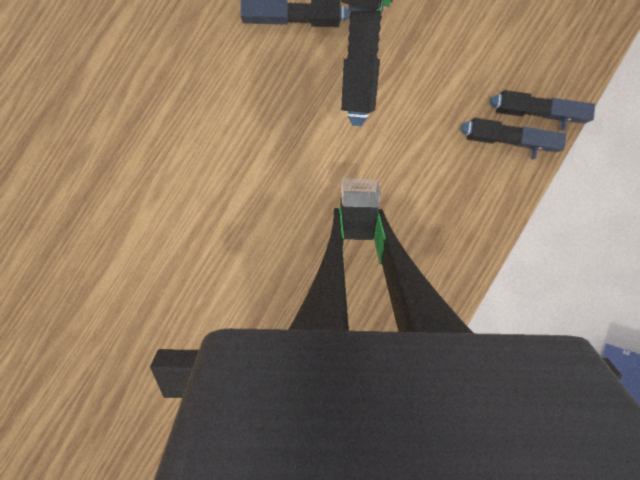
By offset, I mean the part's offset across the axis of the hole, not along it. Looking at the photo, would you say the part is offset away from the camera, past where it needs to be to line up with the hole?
No
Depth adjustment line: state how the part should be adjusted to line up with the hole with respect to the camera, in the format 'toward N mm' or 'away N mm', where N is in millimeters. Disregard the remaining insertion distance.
away 2.9 mm
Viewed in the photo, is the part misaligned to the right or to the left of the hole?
Left
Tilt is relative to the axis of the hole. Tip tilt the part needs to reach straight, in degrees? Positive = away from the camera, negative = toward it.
+8.7°
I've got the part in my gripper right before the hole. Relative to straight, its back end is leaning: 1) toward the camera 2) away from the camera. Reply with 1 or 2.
2
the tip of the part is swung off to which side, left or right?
right
